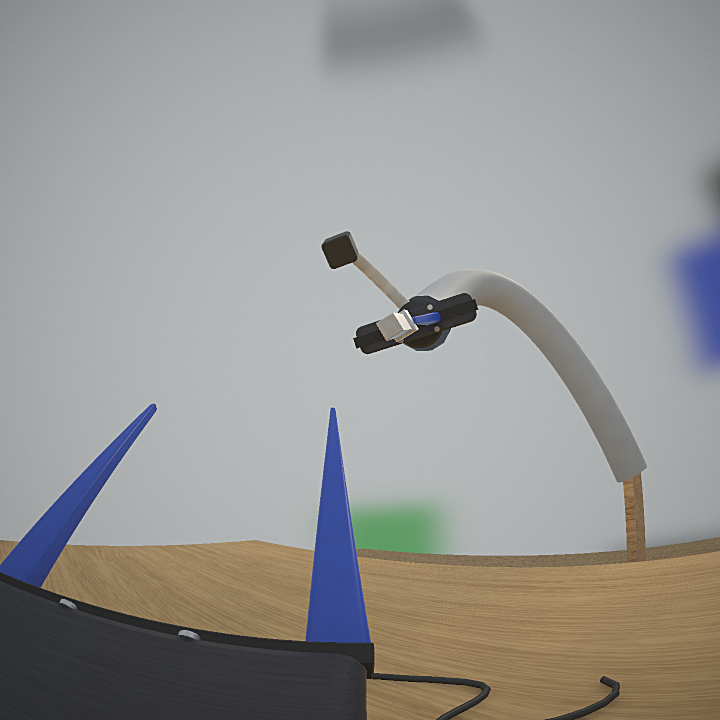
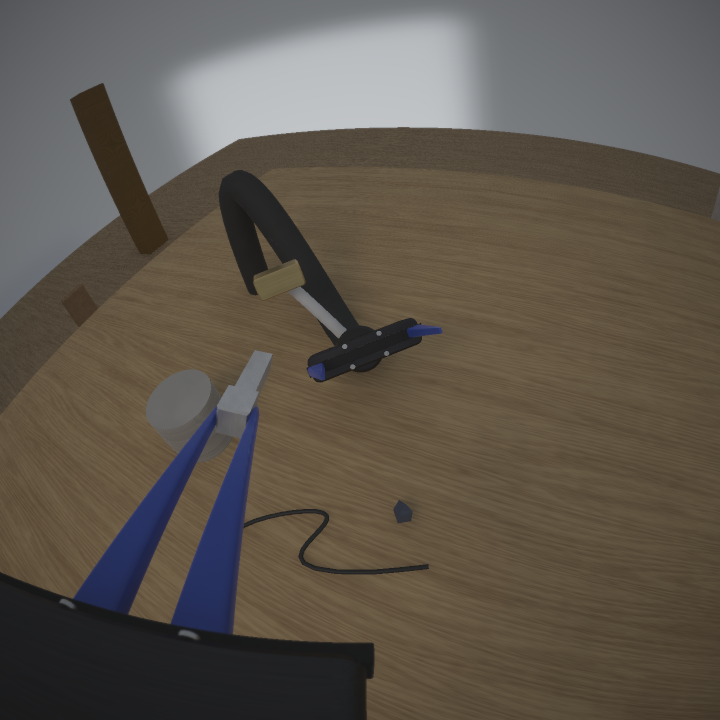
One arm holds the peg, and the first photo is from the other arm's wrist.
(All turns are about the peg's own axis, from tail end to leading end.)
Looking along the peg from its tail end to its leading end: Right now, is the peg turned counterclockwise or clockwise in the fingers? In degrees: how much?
14° clockwise

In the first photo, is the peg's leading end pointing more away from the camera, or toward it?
Toward
